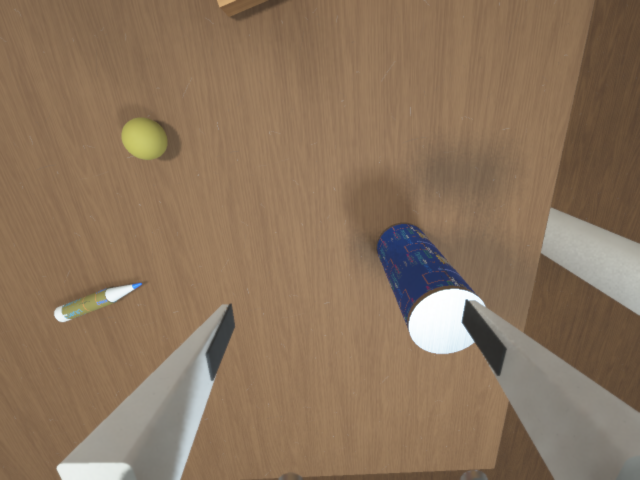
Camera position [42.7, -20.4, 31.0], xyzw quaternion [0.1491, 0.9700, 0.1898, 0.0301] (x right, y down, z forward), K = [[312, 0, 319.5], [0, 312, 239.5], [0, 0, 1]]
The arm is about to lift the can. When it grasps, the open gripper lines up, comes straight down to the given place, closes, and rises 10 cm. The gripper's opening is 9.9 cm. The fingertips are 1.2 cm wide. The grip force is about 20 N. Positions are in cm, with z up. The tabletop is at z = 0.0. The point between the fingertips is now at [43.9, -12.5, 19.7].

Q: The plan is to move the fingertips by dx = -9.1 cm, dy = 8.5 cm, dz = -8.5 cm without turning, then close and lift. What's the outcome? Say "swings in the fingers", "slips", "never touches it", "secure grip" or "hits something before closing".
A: hits something before closing
